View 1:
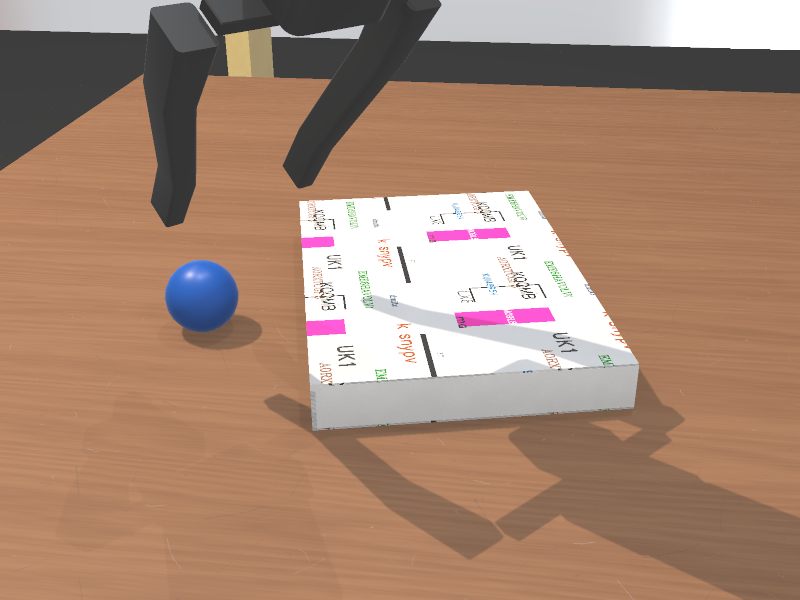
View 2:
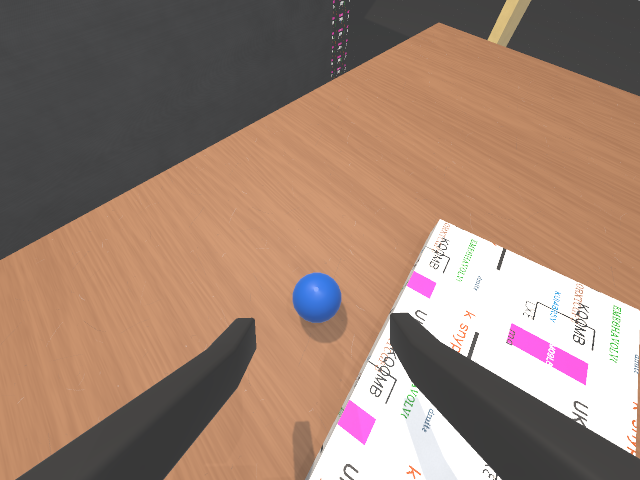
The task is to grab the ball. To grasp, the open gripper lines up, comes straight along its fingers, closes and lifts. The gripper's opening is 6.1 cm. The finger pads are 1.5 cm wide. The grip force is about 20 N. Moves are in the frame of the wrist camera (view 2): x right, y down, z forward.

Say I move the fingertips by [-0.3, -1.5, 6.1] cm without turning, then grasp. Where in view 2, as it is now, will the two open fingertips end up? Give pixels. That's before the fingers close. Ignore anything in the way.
[273, 280] and [361, 277]

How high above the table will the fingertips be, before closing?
3.8 cm

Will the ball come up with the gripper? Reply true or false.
false

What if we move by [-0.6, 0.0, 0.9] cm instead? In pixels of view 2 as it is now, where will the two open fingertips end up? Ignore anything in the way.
[248, 327] and [372, 322]

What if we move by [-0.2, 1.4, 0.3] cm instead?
[253, 361] and [383, 356]

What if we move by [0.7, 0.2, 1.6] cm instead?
[276, 327] and [394, 323]

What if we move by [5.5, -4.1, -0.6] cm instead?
[379, 245] and [521, 240]

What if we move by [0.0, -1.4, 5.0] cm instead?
[275, 283] and [368, 280]

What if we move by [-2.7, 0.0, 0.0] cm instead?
[196, 333] and [330, 328]
